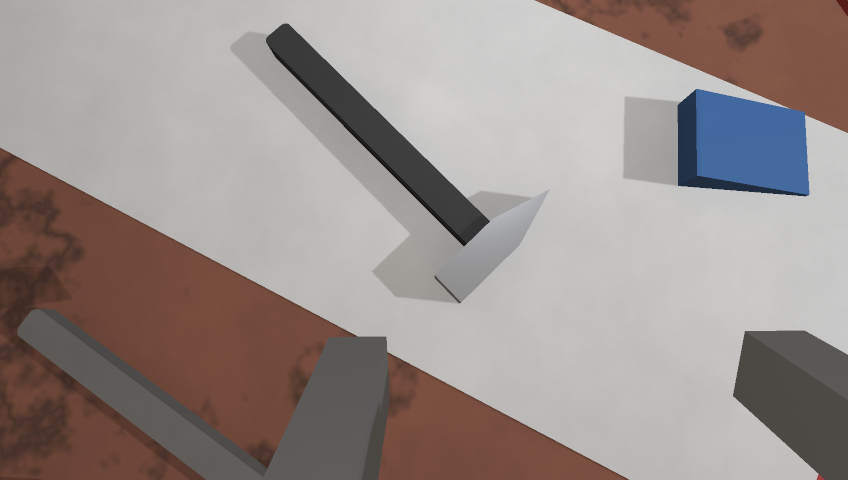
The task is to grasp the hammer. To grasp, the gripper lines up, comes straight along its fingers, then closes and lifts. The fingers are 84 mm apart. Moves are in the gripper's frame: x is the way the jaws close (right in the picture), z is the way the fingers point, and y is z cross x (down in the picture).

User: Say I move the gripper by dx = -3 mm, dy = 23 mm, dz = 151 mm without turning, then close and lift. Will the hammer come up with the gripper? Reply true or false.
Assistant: true
